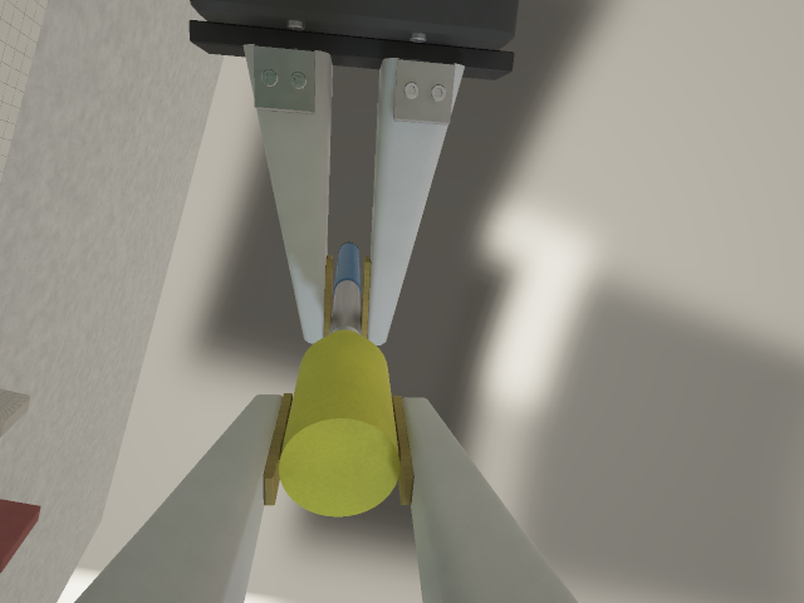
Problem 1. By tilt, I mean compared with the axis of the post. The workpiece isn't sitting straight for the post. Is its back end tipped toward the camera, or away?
Away

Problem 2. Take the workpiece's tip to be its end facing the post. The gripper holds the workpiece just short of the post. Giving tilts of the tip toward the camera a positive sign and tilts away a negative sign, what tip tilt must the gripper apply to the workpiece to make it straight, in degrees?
-4°

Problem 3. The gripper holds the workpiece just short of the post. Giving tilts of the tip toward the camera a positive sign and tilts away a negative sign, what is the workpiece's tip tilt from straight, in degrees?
+4°
